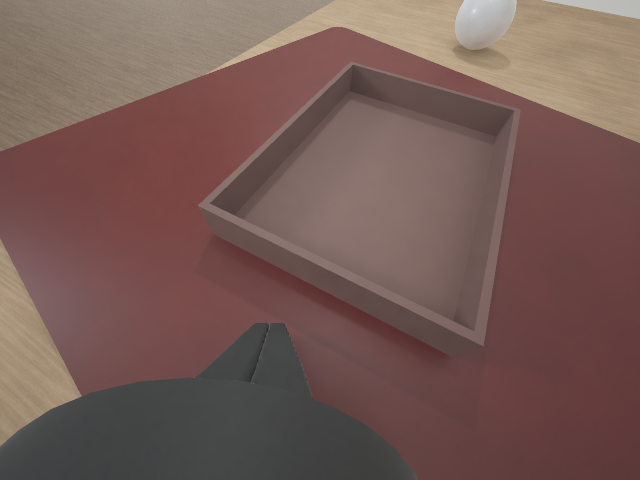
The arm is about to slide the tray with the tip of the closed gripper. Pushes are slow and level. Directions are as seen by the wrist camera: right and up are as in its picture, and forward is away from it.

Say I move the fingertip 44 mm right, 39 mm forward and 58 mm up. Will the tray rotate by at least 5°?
No

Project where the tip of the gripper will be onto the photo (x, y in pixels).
[355, 211]

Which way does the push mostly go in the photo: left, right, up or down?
up
